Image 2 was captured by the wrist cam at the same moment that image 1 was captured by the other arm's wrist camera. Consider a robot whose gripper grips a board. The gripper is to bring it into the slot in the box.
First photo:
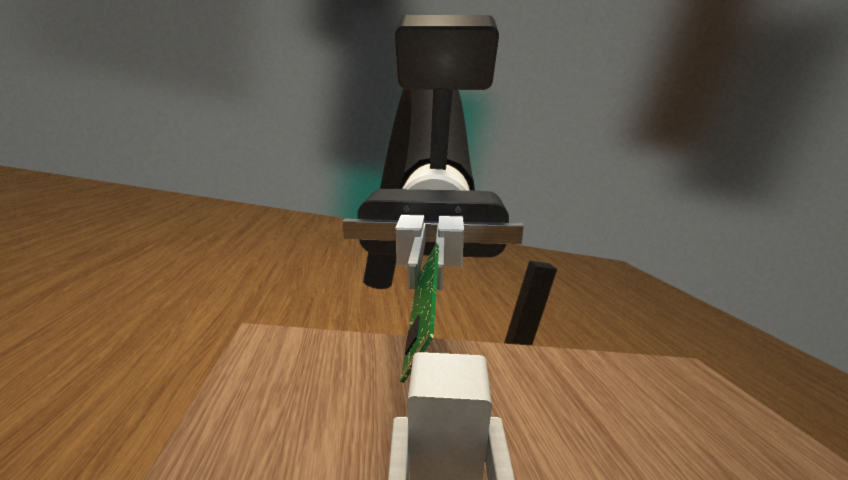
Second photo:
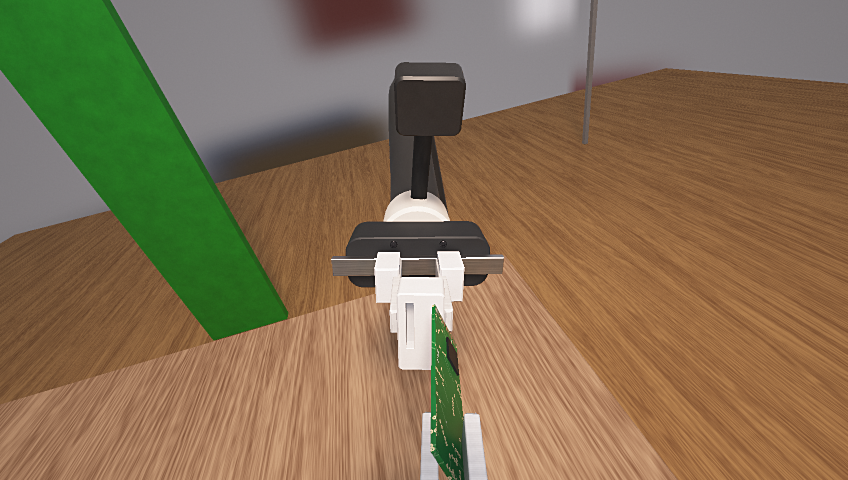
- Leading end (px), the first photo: (416, 361)
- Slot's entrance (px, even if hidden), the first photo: (463, 394)
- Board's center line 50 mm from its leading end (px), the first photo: (425, 280)
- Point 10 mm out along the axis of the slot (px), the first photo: (462, 369)
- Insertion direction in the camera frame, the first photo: [-0.06, 0.44, -0.90]
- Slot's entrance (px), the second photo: (409, 326)
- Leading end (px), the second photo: (444, 325)
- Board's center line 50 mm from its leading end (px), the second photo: (449, 422)
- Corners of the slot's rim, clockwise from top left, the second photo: (405, 303), (413, 303), (413, 348), (406, 348)
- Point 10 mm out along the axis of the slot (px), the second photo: (408, 340)
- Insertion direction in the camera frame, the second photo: [0.02, -0.37, 0.93]
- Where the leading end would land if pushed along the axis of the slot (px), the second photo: (444, 316)
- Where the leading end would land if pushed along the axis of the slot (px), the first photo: (414, 377)

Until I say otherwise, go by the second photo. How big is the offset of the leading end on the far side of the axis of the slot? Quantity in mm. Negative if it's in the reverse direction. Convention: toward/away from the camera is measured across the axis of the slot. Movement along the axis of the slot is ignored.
-6.6

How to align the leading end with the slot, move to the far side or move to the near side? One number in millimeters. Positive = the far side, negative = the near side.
6.6

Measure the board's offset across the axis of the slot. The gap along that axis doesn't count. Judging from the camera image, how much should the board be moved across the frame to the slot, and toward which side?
16.1 mm toward the left

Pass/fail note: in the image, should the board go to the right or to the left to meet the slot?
To the left

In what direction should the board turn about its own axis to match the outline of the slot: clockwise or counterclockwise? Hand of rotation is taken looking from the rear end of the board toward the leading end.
Clockwise

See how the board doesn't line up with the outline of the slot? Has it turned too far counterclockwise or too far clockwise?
counterclockwise

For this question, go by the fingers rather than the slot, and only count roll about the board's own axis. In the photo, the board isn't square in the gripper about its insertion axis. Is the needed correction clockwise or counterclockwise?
Clockwise

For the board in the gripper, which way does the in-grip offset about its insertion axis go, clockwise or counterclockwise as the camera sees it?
counterclockwise
